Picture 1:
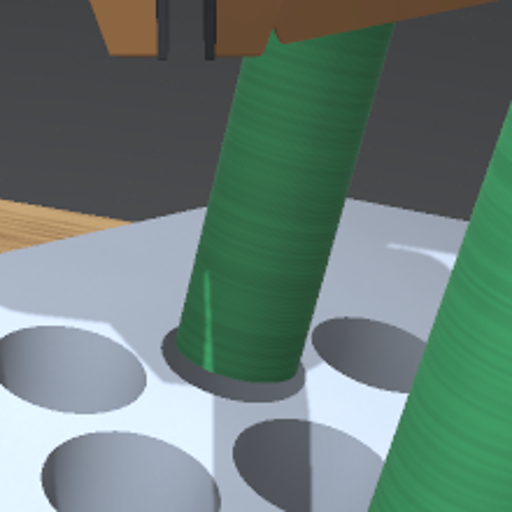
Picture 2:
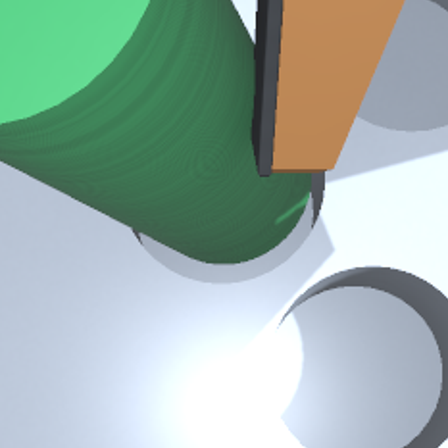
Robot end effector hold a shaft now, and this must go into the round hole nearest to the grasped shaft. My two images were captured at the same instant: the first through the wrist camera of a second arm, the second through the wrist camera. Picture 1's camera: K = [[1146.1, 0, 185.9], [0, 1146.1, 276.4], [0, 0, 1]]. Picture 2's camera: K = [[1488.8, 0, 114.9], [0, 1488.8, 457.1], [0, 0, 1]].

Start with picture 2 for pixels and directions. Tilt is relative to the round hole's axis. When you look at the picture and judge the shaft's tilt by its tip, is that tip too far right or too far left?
The tip is too far right.
